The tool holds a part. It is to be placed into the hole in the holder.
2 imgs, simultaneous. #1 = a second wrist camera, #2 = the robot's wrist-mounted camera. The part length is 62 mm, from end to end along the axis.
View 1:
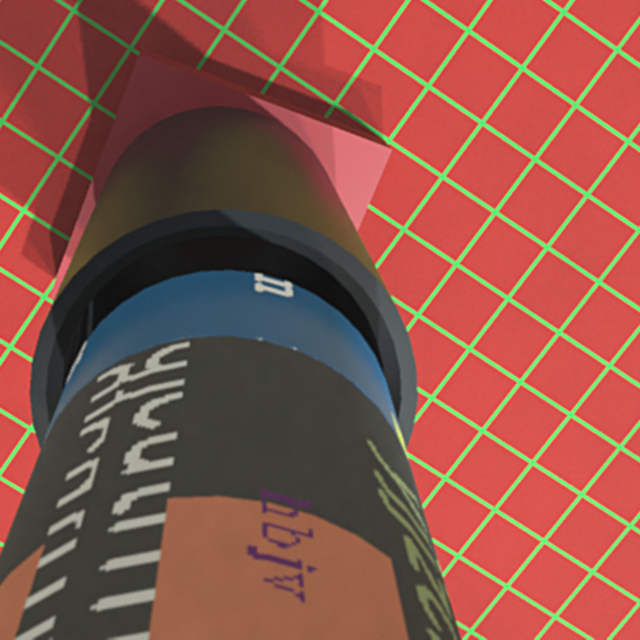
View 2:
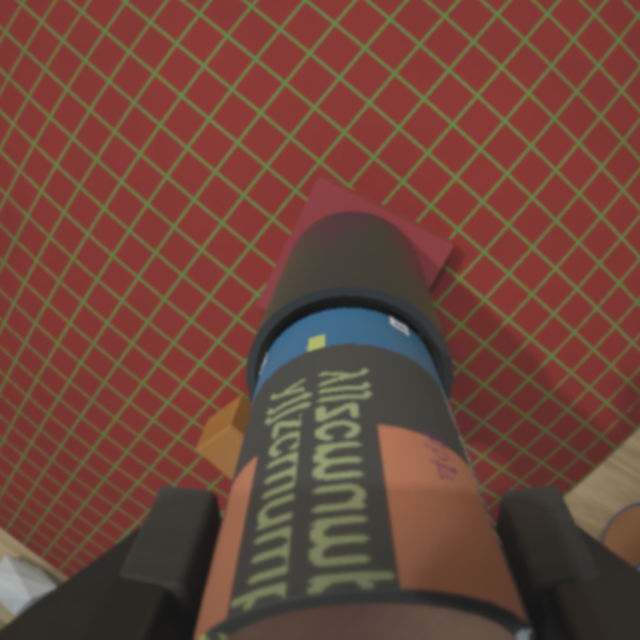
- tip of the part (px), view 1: (226, 423)
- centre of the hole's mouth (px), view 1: (223, 396)
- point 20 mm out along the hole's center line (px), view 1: (227, 508)
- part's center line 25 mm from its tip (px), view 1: (219, 599)
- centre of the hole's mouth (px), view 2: (349, 383)
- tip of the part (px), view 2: (348, 389)
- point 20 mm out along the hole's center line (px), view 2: (347, 446)
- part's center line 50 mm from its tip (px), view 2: (360, 606)
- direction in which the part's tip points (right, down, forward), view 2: [-0.04, -0.19, 0.98]
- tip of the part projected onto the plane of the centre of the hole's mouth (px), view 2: (348, 379)
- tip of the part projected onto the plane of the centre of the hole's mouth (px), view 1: (226, 406)

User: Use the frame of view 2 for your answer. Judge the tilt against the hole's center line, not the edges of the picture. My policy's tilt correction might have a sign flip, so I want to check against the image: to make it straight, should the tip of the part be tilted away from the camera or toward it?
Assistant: The tip should be tilted toward the camera.

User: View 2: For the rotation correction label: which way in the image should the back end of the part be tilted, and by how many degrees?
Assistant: Left, 2°

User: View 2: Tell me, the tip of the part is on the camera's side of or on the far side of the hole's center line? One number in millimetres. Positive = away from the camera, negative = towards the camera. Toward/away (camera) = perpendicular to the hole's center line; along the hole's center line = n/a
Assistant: -1
